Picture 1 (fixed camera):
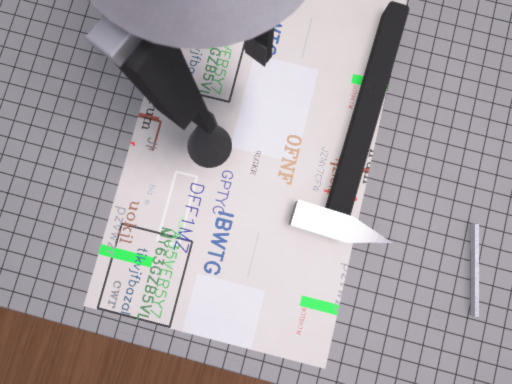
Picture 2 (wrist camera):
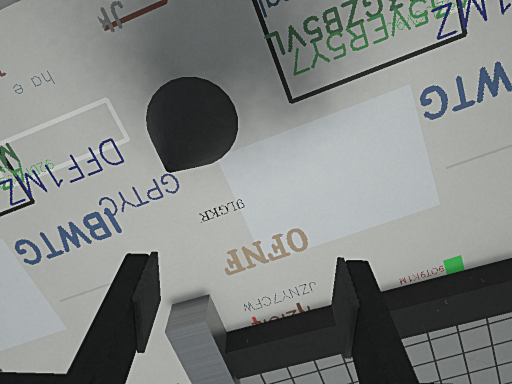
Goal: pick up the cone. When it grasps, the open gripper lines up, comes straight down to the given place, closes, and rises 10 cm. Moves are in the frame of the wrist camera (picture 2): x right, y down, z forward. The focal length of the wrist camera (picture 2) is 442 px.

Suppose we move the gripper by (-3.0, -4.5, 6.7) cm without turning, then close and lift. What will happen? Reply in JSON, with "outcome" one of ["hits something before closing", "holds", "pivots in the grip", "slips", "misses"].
{"outcome": "holds"}

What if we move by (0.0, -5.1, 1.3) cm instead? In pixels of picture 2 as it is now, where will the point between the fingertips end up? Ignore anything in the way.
(247, 102)

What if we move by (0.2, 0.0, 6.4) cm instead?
(255, 248)
